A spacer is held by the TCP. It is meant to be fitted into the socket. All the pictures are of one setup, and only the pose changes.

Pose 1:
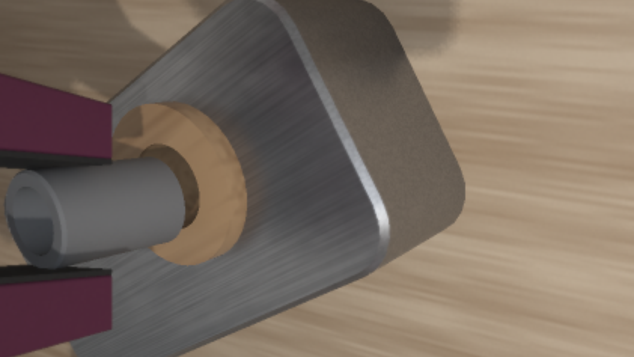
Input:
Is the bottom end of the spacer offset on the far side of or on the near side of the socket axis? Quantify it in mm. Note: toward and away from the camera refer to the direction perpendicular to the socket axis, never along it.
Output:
Far side, 0.7 mm

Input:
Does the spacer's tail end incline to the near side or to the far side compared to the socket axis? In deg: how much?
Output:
Far side, 2°
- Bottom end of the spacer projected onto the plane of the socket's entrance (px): [167, 196]
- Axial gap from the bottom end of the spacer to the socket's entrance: 2.5 mm

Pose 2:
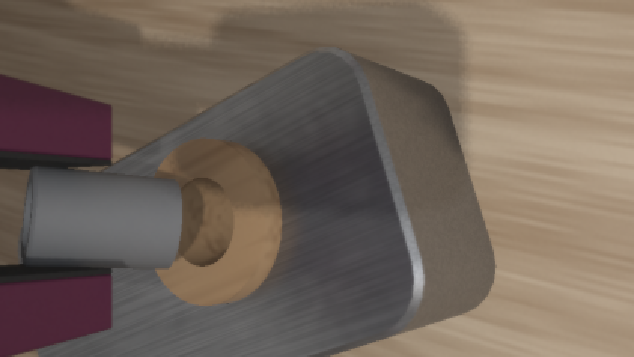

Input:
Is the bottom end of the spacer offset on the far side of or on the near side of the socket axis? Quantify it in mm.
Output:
Far side, 2.3 mm

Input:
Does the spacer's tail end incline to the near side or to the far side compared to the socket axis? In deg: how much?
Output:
Far side, 25°
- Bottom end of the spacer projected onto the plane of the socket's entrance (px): [192, 223]
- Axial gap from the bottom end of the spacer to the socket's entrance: 4.5 mm

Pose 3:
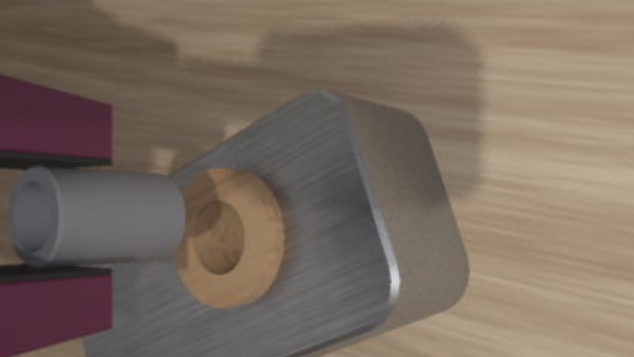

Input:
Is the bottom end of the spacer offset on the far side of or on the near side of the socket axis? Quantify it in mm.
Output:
Near side, 8.3 mm

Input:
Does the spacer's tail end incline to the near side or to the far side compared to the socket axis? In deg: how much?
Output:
Far side, 2°
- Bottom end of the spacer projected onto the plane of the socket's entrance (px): [246, 217]
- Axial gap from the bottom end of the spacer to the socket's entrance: 19.6 mm
